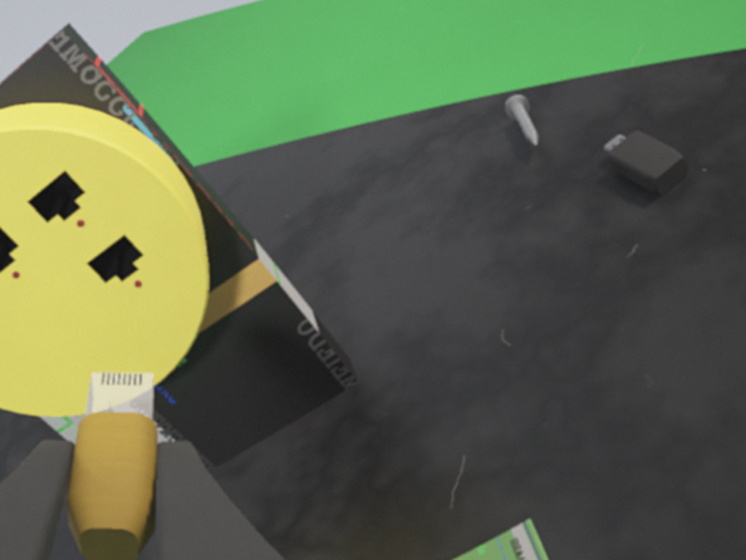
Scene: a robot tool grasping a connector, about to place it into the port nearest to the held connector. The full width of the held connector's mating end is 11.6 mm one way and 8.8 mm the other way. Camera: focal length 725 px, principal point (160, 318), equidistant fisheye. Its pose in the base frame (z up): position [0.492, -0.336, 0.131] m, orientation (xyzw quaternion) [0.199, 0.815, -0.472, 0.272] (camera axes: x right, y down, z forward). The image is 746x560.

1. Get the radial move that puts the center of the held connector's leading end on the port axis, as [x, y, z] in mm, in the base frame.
[0.1, 0.0, 5.8]
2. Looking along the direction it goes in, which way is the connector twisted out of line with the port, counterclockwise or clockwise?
It's twisted 39° clockwise out of line.
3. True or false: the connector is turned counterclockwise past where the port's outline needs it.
False
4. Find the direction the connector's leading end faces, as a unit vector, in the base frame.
[-0.12, -0.99, 0.01]
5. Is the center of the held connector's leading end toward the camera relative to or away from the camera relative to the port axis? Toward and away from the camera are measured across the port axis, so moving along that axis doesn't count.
Away
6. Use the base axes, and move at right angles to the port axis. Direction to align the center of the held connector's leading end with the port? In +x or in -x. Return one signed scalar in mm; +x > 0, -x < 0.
0
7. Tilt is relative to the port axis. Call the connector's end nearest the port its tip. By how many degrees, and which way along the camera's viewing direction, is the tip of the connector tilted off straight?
2° toward the camera
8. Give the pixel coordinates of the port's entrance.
(115, 259)
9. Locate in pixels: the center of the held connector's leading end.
(123, 385)
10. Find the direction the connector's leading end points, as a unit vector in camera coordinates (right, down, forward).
[0.02, -0.55, 0.84]
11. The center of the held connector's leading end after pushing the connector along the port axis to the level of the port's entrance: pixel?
(131, 275)
